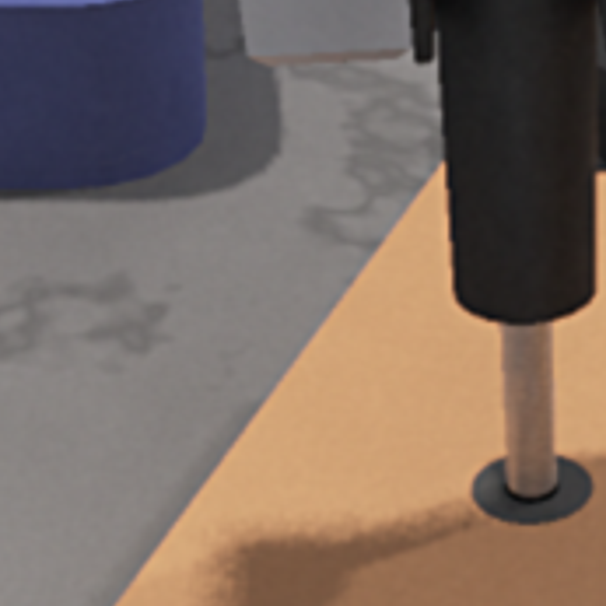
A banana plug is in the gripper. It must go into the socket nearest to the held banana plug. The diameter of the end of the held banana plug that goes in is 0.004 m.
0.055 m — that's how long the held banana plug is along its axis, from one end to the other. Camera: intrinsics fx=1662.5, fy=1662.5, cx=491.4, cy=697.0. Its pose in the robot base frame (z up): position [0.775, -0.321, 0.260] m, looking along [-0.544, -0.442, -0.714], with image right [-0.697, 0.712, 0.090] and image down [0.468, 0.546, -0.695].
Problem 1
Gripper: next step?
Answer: It's lined up and straight, so slide it straight in.
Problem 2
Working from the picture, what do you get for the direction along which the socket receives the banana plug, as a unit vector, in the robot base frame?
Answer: [-0.06, 0.13, -0.99]
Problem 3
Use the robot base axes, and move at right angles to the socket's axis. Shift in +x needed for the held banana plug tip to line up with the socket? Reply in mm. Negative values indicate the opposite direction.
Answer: -0.1
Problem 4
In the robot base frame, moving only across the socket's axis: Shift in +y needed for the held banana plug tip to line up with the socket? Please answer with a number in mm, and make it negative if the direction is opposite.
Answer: -0.1
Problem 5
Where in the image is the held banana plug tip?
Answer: (531, 487)
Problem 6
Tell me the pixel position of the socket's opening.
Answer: (531, 487)
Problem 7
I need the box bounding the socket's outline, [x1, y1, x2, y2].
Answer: [504, 471, 559, 504]
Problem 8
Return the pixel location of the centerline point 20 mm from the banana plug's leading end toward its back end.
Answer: (524, 262)
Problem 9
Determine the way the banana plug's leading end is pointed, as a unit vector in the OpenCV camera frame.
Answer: [0.04, 0.73, 0.68]
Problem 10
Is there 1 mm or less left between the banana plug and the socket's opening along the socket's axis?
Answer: Yes
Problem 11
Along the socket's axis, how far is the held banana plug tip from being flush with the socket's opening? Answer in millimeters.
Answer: 0.2 mm
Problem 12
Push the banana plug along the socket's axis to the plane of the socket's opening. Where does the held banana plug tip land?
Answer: (531, 488)
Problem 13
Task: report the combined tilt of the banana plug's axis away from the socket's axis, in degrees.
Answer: 0
